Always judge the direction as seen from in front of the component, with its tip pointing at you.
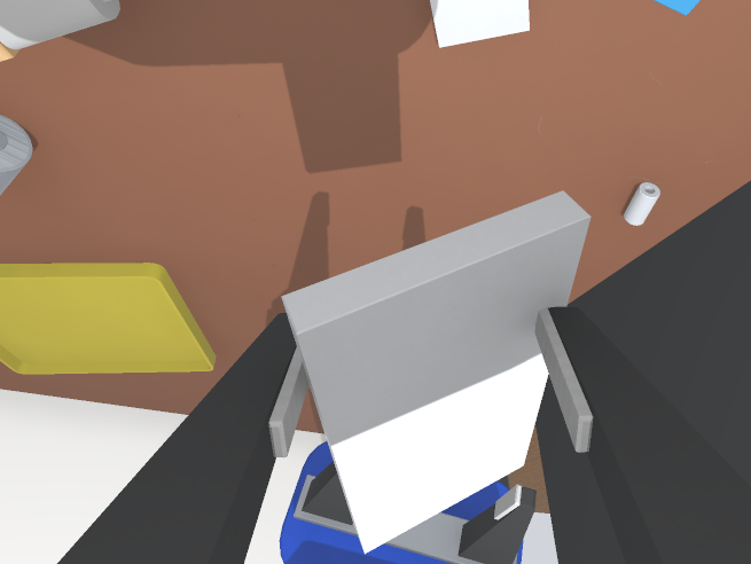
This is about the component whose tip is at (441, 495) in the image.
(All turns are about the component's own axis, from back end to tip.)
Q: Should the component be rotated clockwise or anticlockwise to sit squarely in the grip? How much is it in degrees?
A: anticlockwise, 26°

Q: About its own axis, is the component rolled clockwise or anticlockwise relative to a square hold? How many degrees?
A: clockwise, 26°
